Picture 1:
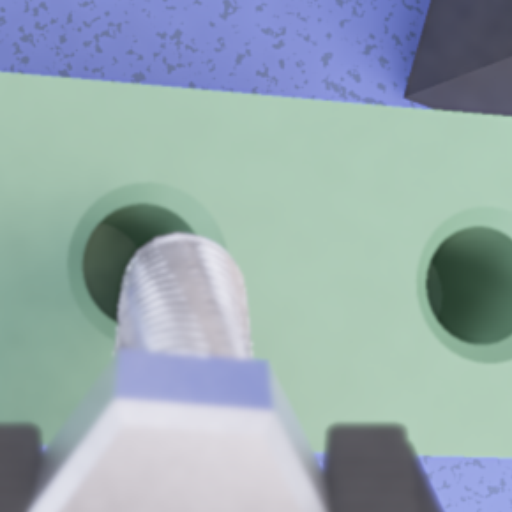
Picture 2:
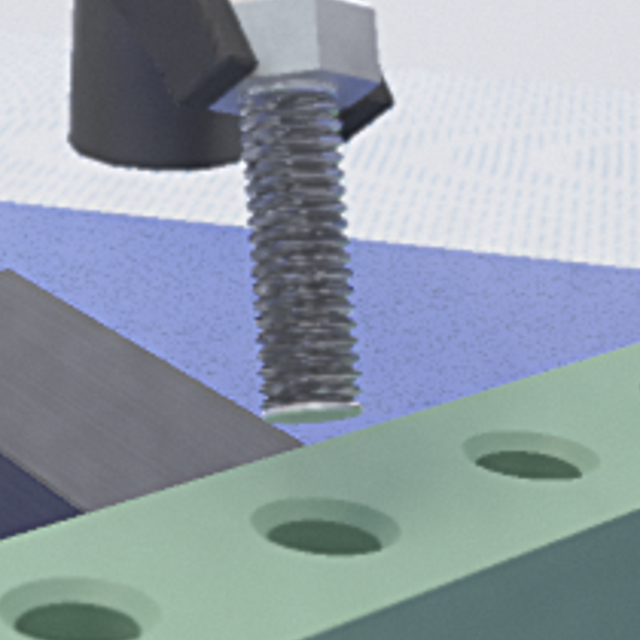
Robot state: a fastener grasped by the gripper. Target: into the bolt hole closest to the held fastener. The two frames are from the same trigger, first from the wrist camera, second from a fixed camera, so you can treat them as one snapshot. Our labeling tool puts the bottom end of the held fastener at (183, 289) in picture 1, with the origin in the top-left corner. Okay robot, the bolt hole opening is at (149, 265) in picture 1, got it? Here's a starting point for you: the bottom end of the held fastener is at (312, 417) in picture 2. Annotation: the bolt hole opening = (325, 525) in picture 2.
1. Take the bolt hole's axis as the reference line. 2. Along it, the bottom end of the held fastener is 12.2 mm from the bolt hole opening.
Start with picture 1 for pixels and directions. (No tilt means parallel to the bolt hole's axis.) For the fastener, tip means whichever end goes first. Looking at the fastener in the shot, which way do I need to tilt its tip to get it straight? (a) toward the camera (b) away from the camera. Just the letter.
a
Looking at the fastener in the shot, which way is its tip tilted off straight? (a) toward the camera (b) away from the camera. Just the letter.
b
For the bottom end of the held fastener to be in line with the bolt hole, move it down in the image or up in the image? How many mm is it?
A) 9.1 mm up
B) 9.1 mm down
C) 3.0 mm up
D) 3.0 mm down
C
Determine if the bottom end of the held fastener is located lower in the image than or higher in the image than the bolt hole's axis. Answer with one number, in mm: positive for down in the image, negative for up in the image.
3.0
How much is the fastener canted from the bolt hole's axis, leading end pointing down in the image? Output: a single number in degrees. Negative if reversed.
-20
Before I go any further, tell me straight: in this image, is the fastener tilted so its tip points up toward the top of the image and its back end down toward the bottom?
Yes
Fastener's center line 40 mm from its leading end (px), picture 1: (183, 486)
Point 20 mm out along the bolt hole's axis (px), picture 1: (205, 252)
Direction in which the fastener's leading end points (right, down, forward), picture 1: [0.00, -0.32, 0.95]
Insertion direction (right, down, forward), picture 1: [-0.28, 0.08, 0.96]
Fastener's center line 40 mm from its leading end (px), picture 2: (286, 72)
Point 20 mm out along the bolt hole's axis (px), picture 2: (340, 358)
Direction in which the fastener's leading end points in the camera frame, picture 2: [0.06, 0.99, -0.14]
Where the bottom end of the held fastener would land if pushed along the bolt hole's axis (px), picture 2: (303, 518)
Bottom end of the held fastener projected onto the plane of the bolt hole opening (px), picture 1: (150, 294)
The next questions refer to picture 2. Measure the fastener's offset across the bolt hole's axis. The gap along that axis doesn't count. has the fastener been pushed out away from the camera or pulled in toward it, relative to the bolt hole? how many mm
pushed out away from the camera, 1.7 mm
